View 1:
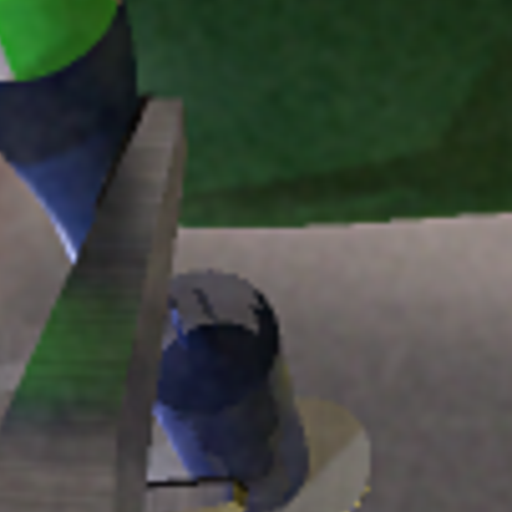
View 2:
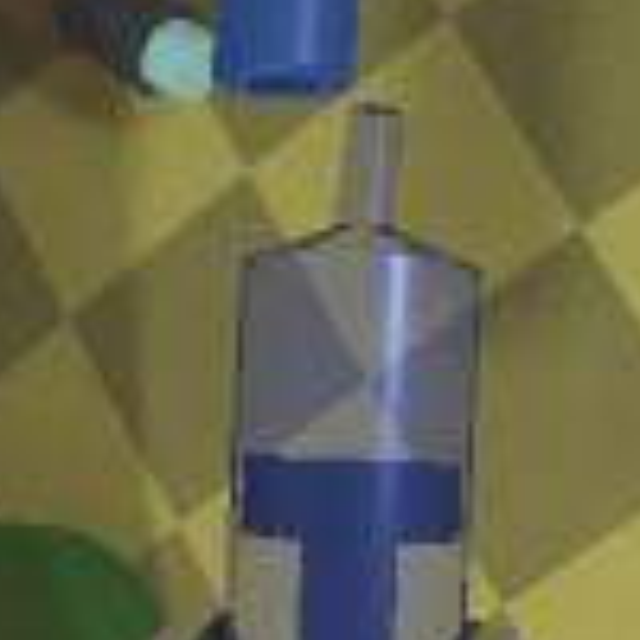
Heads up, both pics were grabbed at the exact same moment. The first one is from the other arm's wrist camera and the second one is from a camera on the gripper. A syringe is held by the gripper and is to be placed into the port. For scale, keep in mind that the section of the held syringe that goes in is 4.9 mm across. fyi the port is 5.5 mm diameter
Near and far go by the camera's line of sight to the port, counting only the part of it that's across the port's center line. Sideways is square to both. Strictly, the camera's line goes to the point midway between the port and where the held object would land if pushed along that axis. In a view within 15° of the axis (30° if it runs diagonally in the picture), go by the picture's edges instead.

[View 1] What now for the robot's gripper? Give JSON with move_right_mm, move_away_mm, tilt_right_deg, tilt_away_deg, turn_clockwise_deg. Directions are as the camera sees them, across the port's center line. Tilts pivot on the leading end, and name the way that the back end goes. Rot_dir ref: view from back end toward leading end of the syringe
{"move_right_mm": -5.4, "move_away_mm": 7.9, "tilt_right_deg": -1, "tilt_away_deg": -2, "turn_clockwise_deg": 0}
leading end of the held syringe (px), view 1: [186, 299]
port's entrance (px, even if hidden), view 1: [121, 258]
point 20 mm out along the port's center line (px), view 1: [150, 329]
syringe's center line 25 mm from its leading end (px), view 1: [216, 375]
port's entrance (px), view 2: [283, 85]
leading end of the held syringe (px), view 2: [374, 109]
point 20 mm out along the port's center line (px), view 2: [273, 355]
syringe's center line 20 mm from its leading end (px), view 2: [357, 364]
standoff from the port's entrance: 0.2 mm
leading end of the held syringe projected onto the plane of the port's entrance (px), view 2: [374, 106]
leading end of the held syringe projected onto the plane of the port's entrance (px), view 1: [186, 298]
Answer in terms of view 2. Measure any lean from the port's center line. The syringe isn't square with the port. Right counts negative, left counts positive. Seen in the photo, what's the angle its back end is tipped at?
2.1°
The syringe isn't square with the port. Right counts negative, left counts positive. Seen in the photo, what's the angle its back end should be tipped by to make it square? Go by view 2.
-2.1°
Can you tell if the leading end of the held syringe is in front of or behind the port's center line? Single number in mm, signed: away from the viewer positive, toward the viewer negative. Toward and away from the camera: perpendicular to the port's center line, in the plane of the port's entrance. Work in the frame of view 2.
6.5
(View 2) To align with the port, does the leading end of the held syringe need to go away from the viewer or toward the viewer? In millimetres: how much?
6.5 mm toward
